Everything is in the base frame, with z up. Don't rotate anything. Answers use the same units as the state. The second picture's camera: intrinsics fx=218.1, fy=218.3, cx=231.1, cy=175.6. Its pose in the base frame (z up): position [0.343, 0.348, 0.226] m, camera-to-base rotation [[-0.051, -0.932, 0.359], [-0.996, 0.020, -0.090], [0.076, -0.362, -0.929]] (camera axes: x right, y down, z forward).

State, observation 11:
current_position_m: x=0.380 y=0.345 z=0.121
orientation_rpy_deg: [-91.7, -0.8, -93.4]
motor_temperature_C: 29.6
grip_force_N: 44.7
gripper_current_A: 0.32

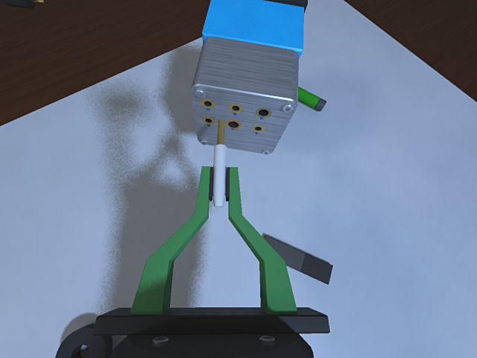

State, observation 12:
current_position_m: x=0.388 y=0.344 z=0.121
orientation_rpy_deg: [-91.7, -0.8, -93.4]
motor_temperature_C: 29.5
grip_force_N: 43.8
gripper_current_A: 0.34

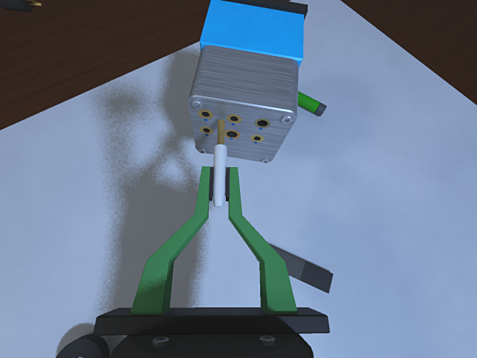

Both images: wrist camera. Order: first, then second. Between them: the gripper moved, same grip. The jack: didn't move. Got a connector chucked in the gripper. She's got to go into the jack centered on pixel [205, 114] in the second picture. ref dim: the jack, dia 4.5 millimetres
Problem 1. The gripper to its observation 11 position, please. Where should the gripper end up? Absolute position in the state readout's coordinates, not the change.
x=0.380 y=0.345 z=0.121

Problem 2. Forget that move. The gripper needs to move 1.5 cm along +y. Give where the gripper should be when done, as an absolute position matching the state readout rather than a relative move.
x=0.388 y=0.359 z=0.121

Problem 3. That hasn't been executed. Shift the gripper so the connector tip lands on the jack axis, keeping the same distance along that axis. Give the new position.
x=0.390 y=0.353 z=0.122
